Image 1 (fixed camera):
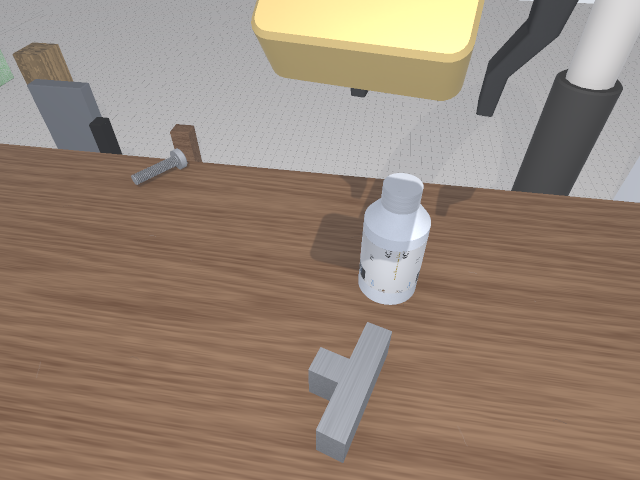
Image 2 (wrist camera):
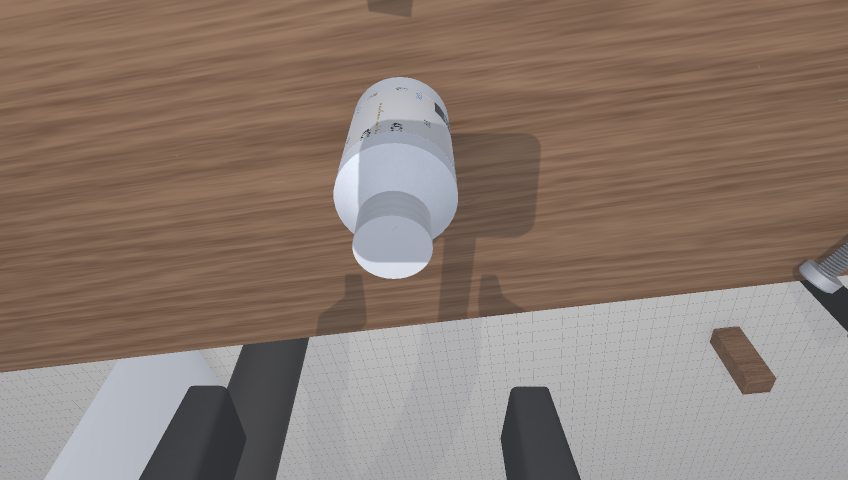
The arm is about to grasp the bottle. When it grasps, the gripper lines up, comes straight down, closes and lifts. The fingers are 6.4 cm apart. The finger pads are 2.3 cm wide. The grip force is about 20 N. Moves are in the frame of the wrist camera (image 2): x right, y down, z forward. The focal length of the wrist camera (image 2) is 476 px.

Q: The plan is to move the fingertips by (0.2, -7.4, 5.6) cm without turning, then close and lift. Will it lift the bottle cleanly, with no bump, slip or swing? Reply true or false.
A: false

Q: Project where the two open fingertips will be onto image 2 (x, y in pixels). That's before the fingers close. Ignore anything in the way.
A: (305, 151) and (484, 153)

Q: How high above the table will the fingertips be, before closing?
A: 8.0 cm

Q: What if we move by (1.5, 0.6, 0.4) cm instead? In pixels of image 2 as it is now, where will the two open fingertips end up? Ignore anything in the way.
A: (304, 435) and (562, 435)

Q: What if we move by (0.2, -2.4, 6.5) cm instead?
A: (310, 286) and (480, 287)
